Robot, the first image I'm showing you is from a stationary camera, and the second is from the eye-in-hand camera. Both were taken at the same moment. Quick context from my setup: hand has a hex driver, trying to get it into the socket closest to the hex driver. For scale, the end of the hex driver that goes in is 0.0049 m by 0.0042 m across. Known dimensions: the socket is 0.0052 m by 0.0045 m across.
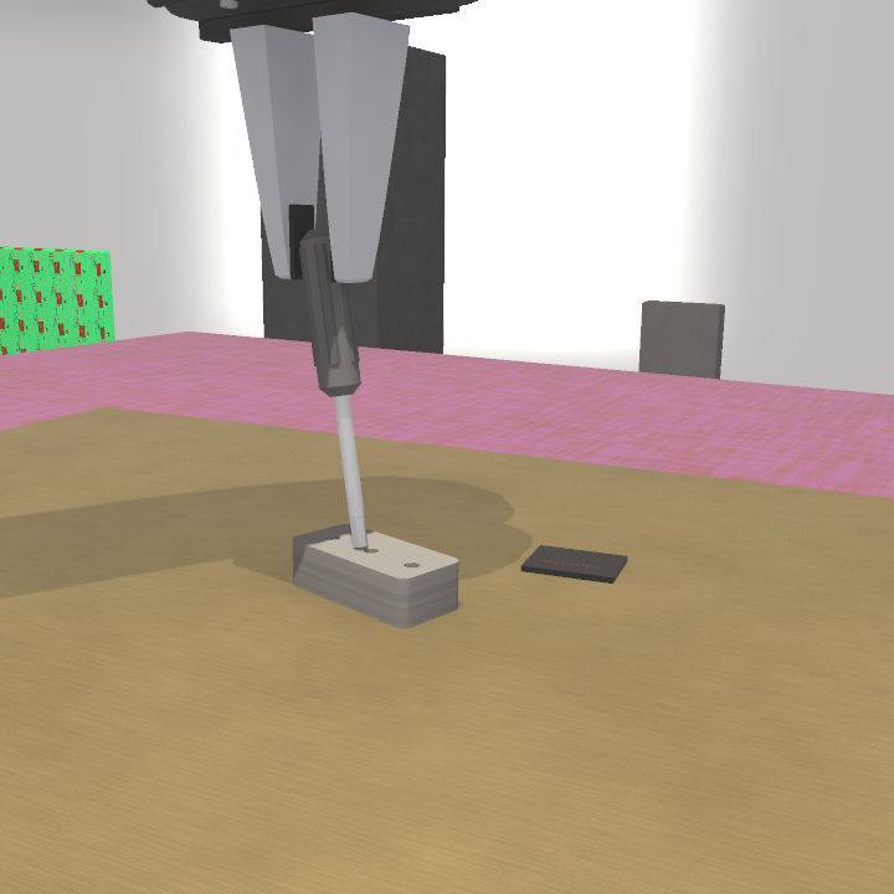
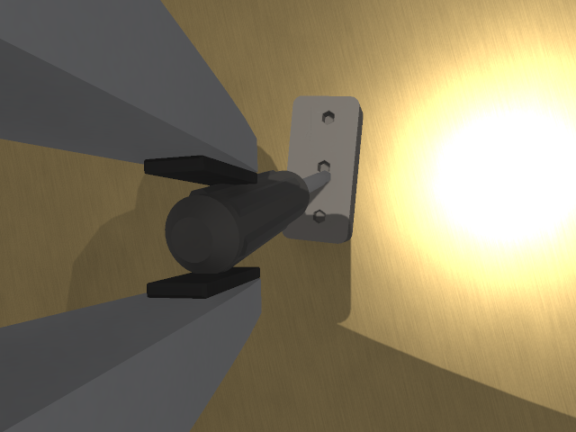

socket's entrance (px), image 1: (371,550)
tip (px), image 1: (360,546)
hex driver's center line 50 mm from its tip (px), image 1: (340,389)
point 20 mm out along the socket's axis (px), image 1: (370,488)
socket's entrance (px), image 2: (323,167)
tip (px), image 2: (325,176)
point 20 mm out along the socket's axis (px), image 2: (312,159)
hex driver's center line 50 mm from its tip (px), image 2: (285,195)
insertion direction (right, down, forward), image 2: [0.26, 0.01, 0.97]
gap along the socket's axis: 1 mm
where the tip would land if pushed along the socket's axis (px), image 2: (325,176)
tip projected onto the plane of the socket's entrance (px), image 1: (360,548)
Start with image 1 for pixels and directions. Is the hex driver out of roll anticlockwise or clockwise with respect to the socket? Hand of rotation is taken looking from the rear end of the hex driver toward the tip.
anticlockwise
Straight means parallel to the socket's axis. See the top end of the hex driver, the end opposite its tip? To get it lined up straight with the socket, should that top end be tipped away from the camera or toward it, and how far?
Toward the camera, 9 degrees.
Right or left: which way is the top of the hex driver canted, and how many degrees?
Left, 7 degrees
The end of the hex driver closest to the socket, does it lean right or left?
It leans right.
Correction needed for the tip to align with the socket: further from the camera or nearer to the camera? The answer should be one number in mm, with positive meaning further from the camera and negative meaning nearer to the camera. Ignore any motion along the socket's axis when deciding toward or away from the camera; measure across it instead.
-2
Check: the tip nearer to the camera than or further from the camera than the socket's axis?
further
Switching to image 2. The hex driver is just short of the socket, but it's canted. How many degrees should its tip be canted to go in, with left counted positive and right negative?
+2°
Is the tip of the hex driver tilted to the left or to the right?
The tip is tilted to the right.
